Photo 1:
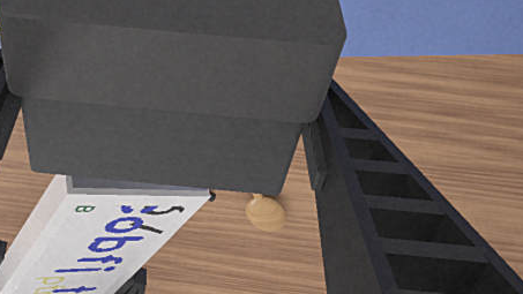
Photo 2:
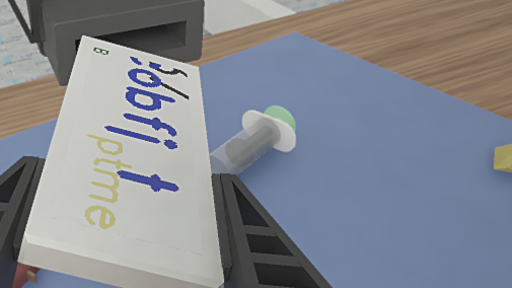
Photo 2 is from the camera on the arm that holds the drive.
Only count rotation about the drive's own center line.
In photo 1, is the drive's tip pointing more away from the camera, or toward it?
Toward

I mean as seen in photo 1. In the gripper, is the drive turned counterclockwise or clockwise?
Counterclockwise
